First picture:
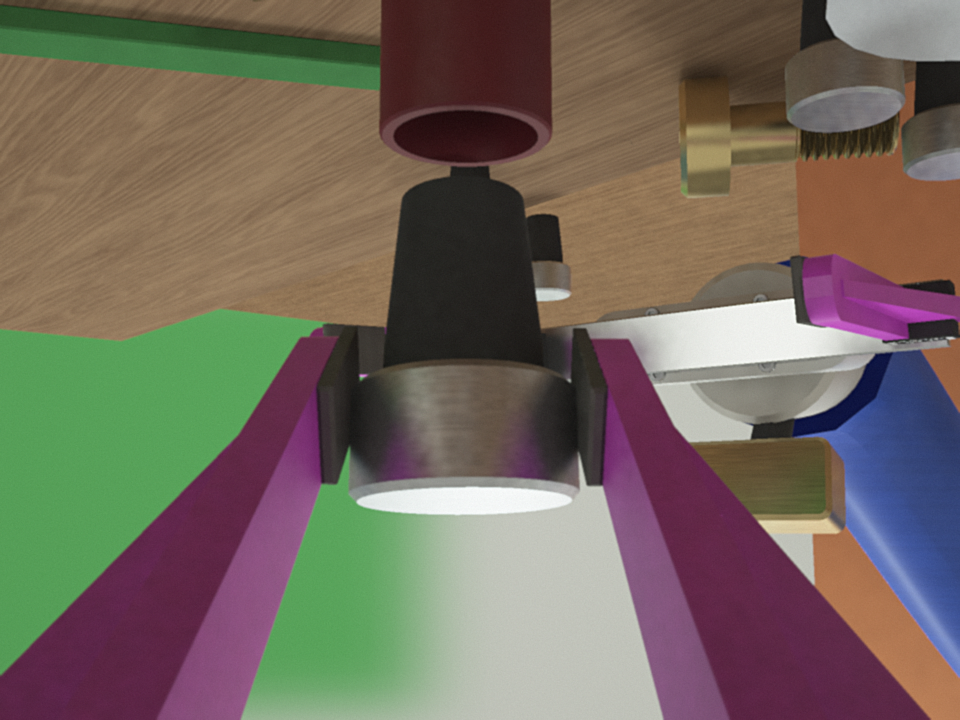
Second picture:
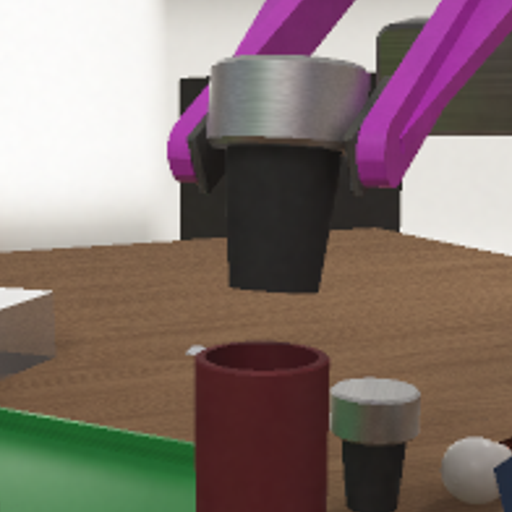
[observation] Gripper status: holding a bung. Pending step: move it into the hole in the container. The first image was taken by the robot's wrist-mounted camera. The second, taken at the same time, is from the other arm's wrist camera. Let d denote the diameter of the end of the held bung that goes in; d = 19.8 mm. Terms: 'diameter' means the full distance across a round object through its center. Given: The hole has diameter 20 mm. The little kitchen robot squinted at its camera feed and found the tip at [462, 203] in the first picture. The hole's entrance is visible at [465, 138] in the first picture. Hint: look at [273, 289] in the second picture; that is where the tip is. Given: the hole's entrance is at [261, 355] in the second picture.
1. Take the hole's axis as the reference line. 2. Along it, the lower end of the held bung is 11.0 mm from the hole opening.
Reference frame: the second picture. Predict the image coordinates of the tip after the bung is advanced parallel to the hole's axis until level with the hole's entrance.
[273, 349]
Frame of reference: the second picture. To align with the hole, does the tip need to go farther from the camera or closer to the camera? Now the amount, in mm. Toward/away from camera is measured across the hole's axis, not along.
5.1 mm closer
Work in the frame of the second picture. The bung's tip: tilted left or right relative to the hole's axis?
left
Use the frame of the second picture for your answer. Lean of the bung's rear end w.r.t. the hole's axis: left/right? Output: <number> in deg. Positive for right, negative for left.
3.9
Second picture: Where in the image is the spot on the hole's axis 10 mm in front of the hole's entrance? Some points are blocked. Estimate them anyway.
[261, 300]
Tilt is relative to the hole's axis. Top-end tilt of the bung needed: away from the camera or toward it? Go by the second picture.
The top end needs tilting 6.9° toward the camera.
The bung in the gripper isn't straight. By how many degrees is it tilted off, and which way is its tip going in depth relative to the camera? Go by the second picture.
6.9°, tip toward the camera
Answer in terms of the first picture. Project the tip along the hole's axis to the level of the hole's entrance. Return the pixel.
[462, 123]
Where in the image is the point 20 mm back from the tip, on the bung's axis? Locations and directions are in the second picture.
[281, 176]
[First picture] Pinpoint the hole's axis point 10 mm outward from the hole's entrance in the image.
[465, 208]
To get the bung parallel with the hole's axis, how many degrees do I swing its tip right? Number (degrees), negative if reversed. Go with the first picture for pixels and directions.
0.5
